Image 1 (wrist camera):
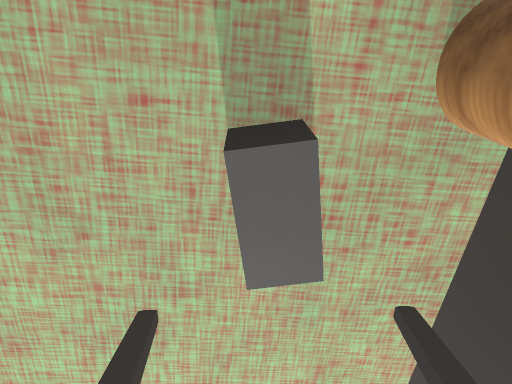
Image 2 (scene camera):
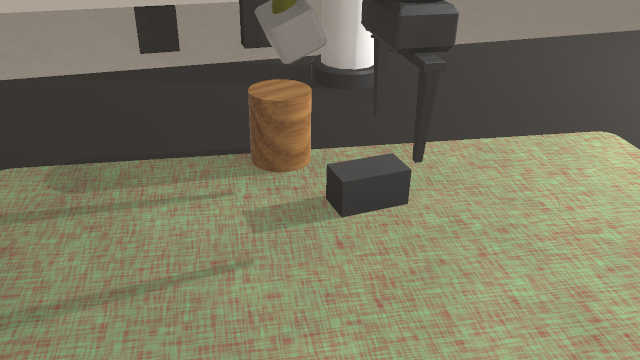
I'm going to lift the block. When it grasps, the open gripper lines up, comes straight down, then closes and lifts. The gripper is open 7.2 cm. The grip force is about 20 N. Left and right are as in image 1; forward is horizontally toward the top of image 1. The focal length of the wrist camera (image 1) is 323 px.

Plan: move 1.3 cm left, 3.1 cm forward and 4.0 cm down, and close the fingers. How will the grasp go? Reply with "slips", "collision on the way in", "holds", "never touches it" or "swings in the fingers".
holds
